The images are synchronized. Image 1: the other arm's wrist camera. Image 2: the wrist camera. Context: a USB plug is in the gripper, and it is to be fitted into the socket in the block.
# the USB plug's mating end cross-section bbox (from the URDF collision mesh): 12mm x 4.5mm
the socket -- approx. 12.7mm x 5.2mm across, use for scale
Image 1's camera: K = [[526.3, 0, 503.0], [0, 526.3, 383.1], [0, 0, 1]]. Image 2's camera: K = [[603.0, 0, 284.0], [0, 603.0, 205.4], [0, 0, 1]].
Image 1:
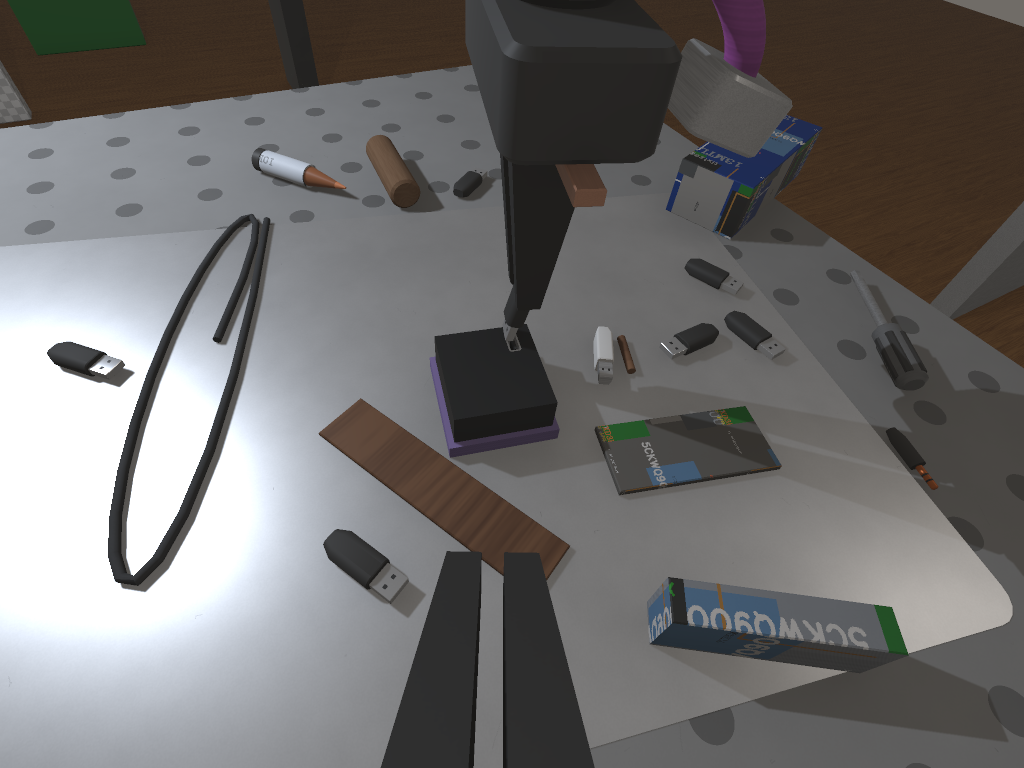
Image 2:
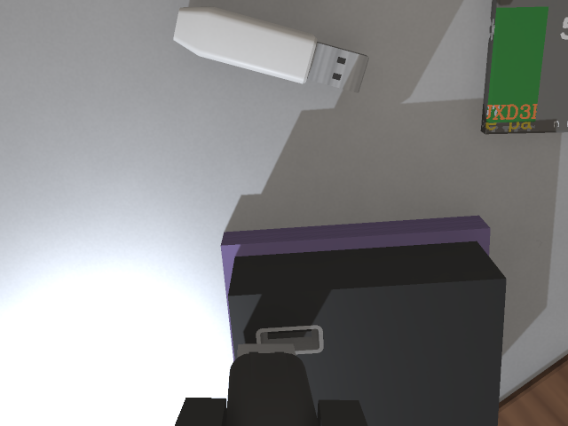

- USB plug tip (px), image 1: (507, 333)
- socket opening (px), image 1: (512, 341)
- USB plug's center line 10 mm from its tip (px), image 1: (512, 320)
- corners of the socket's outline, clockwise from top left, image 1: (505, 334), (514, 333), (520, 349), (510, 350)
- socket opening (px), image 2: (289, 340)
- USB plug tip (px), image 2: (265, 353)
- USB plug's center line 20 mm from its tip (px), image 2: (269, 395)
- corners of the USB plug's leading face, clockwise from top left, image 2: (237, 343), (293, 343), (293, 363), (237, 363)
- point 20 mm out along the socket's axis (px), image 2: (291, 399)
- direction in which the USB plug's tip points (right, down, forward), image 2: [-0.06, -0.14, 0.99]
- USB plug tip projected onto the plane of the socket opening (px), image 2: (265, 349)
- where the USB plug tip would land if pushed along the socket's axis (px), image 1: (507, 335)

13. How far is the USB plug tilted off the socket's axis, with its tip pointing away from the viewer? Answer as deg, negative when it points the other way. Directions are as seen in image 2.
11

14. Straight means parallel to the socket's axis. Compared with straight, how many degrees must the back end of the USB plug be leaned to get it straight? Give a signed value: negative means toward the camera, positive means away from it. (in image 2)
+11°

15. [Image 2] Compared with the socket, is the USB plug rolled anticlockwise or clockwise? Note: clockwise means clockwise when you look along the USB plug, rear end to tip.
clockwise

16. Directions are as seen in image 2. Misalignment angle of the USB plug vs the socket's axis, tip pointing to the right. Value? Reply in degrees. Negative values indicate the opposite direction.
-3

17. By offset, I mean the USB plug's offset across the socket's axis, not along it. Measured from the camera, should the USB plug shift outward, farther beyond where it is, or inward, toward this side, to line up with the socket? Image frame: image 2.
Inward

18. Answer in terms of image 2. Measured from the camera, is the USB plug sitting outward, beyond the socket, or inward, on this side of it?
Outward

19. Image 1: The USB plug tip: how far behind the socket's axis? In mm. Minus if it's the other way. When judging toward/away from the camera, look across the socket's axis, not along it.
4.5
